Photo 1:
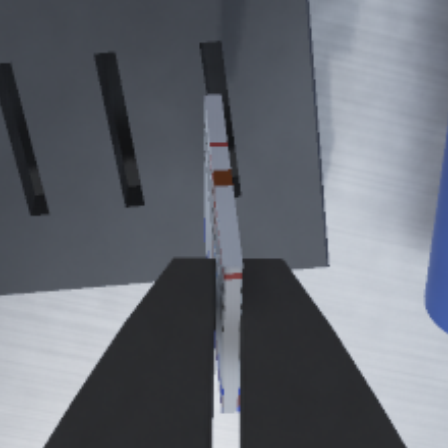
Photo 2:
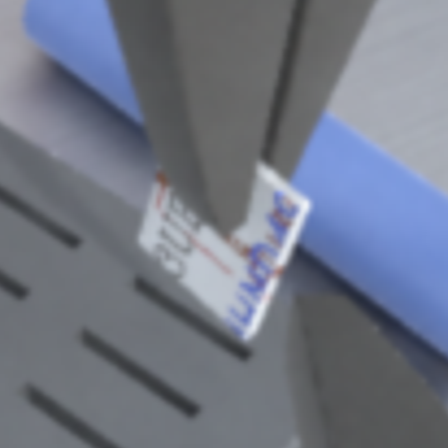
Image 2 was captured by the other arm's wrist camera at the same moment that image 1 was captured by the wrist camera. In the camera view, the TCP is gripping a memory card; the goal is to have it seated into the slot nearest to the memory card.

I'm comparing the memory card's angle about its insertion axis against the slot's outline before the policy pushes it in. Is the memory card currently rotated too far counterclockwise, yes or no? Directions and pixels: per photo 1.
No.
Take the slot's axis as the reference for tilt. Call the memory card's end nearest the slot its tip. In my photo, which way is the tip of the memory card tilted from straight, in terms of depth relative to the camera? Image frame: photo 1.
Toward the camera
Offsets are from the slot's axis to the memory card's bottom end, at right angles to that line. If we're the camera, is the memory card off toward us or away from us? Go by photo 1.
away from us
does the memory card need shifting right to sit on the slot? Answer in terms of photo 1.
yes
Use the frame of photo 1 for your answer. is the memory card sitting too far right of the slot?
no
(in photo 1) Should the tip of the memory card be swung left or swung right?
It should be swung right.
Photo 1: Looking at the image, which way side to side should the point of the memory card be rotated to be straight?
Right
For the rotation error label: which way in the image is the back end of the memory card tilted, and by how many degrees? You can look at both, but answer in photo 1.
Right, 5°
